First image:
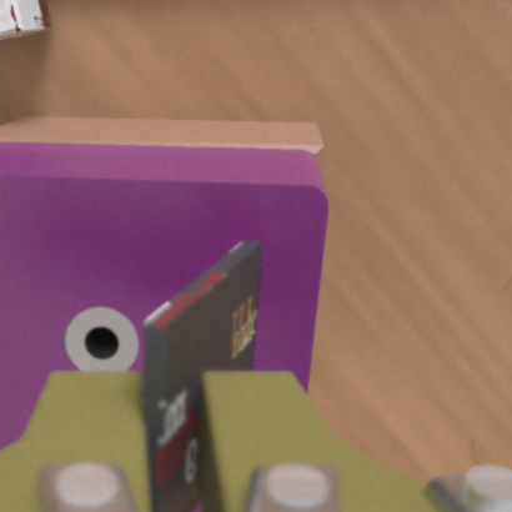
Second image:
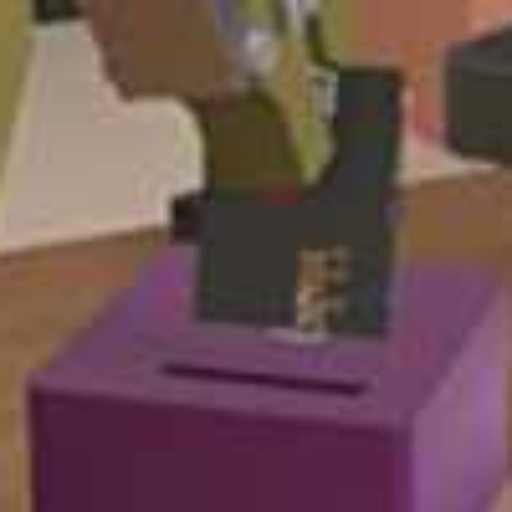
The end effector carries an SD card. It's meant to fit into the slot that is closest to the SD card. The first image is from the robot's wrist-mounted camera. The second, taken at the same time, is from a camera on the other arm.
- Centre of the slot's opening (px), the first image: (239, 351)
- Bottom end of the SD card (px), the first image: (245, 340)
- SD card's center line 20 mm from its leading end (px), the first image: (193, 401)
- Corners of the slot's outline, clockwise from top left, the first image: (232, 253), (261, 254), (246, 441), (219, 439)
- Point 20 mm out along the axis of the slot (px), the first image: (233, 414)
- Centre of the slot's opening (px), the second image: (261, 379)
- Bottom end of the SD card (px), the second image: (290, 329)
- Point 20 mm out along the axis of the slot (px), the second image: (259, 222)
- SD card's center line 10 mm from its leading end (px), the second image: (296, 245)
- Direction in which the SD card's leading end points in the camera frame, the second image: [-0.07, 1.00, 0.02]
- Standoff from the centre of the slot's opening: 7.2 mm
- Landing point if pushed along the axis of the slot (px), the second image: (291, 385)
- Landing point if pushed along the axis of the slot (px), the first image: (247, 322)

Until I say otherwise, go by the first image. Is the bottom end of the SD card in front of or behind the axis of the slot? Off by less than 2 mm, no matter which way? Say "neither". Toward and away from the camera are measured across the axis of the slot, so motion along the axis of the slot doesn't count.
In front

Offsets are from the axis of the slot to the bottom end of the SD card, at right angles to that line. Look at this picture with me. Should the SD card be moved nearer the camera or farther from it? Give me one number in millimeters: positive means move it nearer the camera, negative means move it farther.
-4.0 mm

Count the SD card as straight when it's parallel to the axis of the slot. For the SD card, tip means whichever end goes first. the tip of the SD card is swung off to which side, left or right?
right

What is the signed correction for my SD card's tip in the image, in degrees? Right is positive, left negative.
-14°
